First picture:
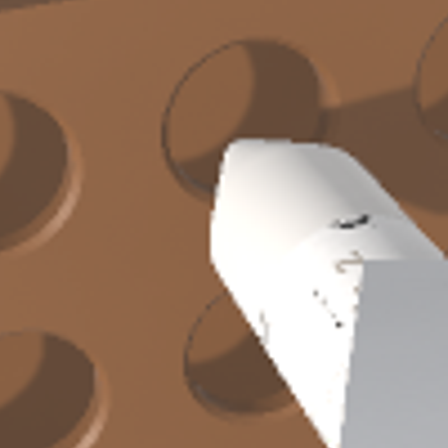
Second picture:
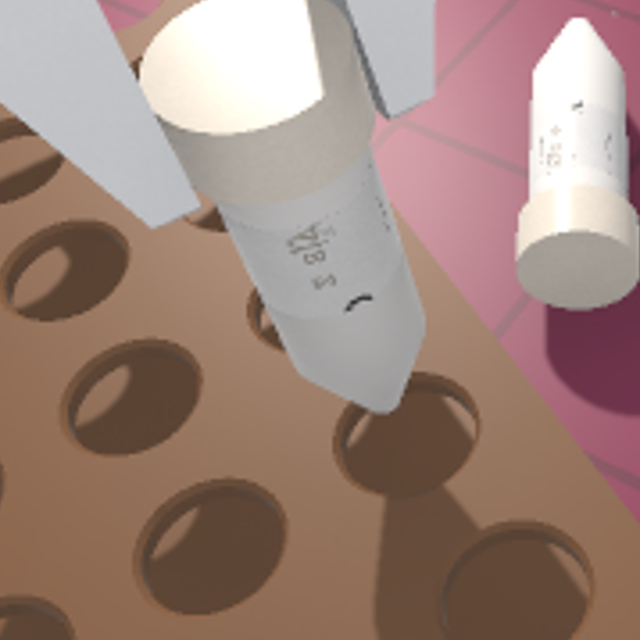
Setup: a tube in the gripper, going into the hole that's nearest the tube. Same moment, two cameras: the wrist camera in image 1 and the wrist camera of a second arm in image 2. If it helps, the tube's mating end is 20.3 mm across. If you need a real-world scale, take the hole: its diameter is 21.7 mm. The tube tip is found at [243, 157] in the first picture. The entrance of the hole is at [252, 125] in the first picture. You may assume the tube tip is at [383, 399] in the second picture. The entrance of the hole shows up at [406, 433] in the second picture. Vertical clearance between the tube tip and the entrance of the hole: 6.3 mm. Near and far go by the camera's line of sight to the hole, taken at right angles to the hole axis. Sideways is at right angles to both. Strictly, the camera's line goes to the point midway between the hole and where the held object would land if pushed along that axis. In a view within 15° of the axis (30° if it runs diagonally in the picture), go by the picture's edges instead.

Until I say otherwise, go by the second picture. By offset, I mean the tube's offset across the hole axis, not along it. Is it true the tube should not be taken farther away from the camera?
Yes
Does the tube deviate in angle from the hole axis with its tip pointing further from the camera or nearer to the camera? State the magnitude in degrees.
further, 1 deg
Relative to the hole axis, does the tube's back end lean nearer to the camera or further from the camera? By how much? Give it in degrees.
nearer, 1 deg
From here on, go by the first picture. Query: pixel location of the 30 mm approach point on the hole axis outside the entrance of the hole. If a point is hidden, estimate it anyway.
[338, 236]
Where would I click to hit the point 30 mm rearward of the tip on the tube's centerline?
[334, 277]
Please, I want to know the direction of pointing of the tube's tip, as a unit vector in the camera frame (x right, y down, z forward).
[-0.31, -0.39, 0.87]
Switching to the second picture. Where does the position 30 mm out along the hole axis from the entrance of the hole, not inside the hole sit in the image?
[363, 320]
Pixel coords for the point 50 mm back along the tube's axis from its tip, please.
[298, 186]
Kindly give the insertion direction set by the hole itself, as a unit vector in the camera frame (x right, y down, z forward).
[0.06, 0.61, 0.79]
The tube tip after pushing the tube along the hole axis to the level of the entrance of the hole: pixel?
[392, 421]
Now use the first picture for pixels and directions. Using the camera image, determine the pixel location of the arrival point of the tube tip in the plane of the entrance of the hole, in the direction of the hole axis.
[227, 136]
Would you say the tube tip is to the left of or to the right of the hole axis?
left
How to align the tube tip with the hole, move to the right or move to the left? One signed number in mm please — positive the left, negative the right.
-3.3
